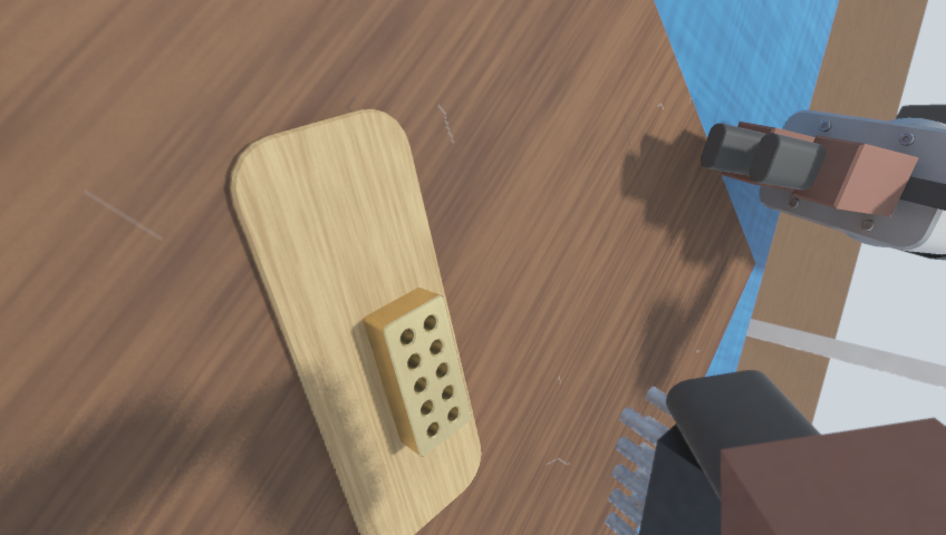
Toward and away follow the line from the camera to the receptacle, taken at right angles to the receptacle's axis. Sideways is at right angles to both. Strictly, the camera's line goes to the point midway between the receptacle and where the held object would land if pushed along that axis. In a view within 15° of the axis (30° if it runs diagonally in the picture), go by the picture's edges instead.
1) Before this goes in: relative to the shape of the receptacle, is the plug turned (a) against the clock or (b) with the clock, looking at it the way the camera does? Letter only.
b
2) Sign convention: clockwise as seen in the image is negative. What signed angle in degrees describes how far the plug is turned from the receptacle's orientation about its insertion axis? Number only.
-2
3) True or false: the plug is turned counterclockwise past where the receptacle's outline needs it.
False
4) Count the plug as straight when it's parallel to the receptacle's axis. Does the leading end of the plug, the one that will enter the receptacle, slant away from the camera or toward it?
toward
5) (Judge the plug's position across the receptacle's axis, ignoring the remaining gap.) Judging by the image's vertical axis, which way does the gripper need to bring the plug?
Down
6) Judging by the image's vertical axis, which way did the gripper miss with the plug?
Up
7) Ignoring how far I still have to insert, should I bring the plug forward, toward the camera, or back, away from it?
I should bring it forward.
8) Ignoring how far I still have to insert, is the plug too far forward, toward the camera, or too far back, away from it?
It's too far back.
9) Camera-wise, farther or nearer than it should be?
Farther
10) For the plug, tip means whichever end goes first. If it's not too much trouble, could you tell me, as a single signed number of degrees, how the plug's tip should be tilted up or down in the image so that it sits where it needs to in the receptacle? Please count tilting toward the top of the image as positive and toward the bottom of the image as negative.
-10°
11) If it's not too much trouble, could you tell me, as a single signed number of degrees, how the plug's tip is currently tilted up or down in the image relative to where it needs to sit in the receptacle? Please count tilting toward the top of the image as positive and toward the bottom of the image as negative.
+10°
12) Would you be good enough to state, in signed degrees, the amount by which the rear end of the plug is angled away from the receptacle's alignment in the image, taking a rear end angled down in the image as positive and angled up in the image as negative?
+10°
